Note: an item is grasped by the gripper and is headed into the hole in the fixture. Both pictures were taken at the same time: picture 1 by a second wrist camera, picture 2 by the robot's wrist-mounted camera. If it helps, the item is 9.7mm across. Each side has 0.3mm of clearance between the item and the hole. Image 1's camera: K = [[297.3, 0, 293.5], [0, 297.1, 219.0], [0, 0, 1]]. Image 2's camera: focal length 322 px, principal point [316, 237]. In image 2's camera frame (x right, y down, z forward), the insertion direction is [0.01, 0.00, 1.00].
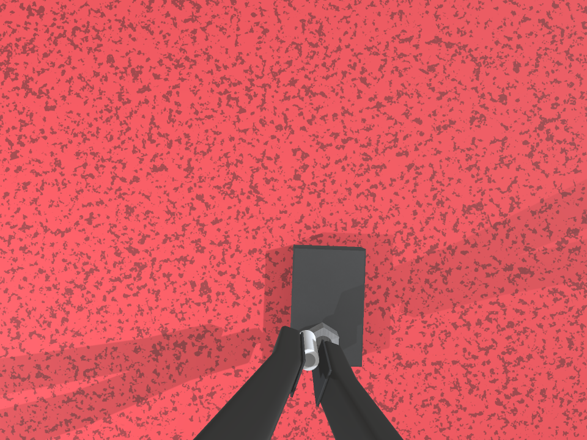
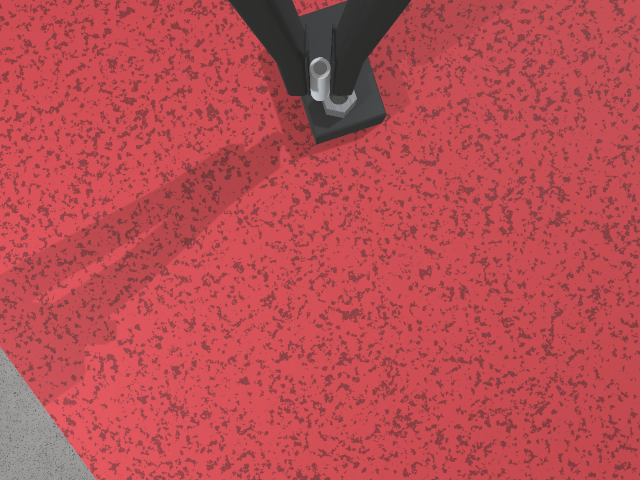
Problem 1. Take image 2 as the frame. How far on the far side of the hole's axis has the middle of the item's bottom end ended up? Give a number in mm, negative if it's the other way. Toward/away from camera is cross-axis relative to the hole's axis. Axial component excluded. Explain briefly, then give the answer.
Image 2: leading end at [320, 91], hole at [338, 94]
Image 1: leading end at [306, 339], hole at [323, 345]
Let g be the gap along the axis, d the offset away from image 2's camera, and s the offset to the right in image 2
s ≈ -9.9 mm
In image 2 it looks 0.4 mm out along the axis: 0.4 g + 0.91 d + 0.06 s = 0.4
In image 1 it looks -4.8 mm out along the axis: 0.4 g - 0.74 d + 0.55 s = -4.8
Solving: g = 2.0 mm, d = 0.2 mm
So: 0.2
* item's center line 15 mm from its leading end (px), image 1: [307, 351]
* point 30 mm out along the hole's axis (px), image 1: [329, 374]
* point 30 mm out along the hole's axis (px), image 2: [342, 64]
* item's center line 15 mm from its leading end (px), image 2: [320, 77]
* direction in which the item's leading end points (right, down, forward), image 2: [0.01, 0.00, 1.00]
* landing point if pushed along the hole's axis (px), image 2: [320, 93]
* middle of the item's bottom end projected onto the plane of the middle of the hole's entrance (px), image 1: [306, 337]
